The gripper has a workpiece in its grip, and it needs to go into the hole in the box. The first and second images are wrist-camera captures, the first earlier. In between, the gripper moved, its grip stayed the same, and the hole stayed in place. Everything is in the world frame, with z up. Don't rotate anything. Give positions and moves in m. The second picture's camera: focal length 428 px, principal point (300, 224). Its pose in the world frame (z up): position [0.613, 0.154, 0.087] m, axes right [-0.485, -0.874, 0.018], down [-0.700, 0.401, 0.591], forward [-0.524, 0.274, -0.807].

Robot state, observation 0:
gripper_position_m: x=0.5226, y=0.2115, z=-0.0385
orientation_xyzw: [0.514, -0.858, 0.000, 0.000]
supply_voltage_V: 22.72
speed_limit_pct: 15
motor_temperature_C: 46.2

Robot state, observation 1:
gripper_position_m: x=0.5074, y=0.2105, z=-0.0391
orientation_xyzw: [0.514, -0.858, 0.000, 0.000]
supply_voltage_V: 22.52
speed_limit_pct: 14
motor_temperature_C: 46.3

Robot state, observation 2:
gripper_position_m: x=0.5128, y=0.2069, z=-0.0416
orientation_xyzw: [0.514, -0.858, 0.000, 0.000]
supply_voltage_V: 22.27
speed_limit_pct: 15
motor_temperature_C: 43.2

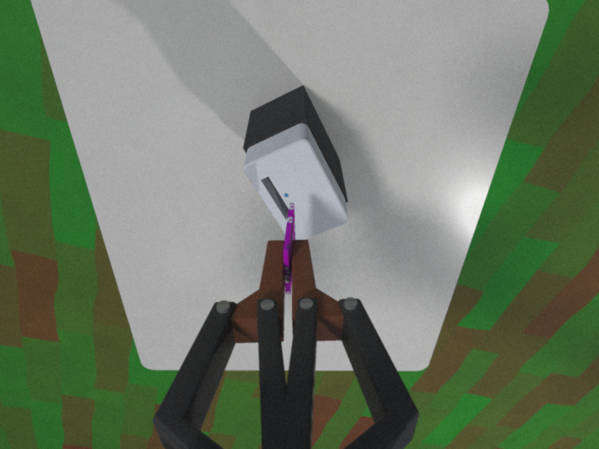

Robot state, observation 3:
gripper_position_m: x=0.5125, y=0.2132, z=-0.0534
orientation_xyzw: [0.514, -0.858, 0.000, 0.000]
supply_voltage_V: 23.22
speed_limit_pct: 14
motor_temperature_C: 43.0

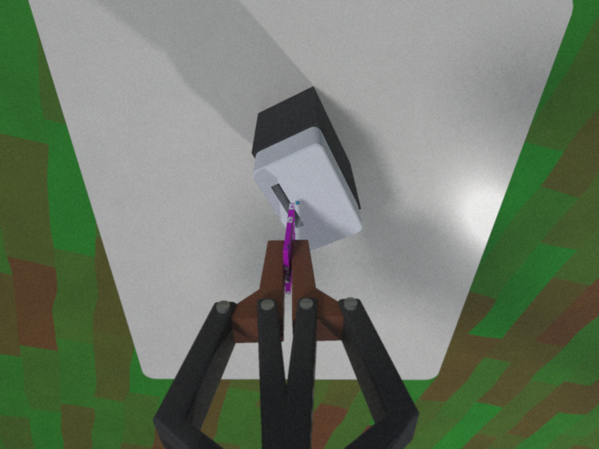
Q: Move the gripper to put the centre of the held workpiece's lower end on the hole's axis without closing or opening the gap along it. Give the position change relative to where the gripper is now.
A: x=0.0050, y=-0.0004, z=0.0000
